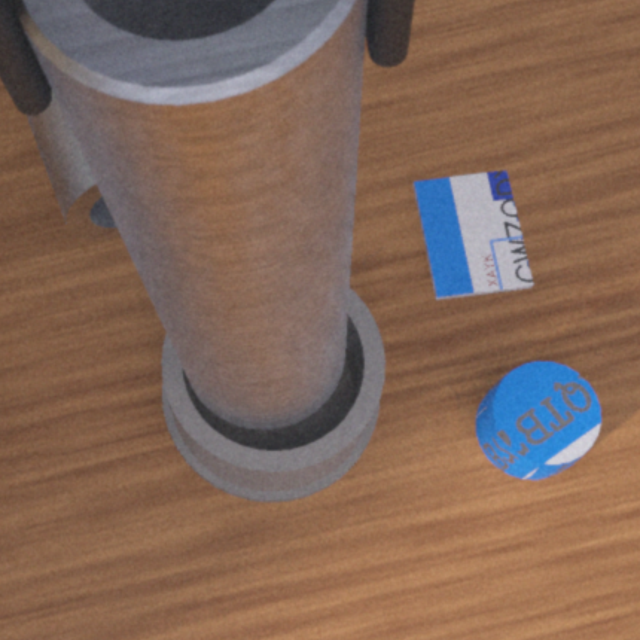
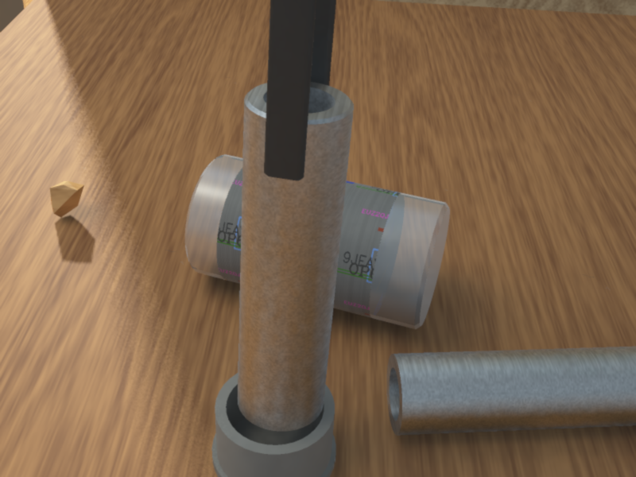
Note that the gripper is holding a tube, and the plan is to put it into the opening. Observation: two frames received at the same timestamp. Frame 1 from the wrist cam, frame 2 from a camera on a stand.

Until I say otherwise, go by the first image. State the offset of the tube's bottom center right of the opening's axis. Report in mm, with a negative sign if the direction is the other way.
-2

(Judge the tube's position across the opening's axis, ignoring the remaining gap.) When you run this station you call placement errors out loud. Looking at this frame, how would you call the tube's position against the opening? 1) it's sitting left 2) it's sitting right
1

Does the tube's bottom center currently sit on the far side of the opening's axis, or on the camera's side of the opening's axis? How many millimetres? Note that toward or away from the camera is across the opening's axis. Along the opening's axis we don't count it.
far side, 2 mm

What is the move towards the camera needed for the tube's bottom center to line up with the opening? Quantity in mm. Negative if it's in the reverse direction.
2

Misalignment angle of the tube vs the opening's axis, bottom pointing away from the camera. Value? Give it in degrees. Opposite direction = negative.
0

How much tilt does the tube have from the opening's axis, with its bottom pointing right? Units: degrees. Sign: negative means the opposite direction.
4

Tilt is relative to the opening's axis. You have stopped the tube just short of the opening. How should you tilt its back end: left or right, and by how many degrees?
Right, 4°
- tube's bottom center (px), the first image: (264, 350)
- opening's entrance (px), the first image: (272, 361)
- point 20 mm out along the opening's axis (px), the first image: (275, 332)
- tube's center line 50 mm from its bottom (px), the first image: (246, 260)
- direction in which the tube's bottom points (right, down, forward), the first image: [0.11, 0.30, 0.95]
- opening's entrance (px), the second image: (275, 405)
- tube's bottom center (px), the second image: (280, 399)
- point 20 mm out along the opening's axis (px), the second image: (275, 370)
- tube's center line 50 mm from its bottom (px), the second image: (286, 299)
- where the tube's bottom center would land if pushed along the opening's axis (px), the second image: (280, 403)
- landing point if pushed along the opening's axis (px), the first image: (263, 354)
